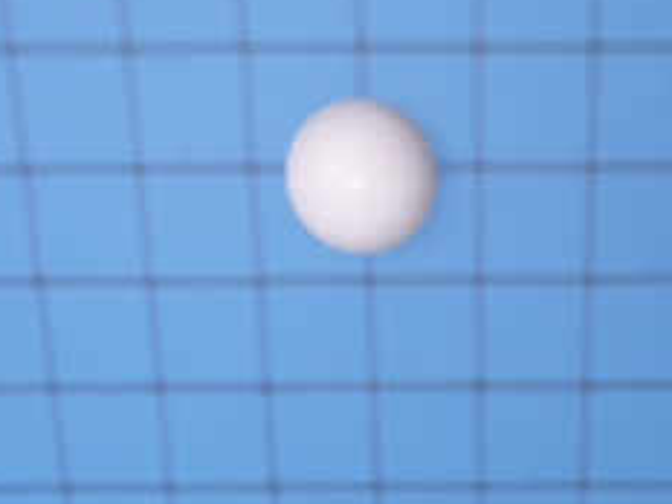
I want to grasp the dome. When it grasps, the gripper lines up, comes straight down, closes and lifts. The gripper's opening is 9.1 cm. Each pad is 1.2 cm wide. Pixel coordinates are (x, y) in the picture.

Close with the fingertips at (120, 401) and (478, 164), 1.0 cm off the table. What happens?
It slips out of the fingers as they lift.
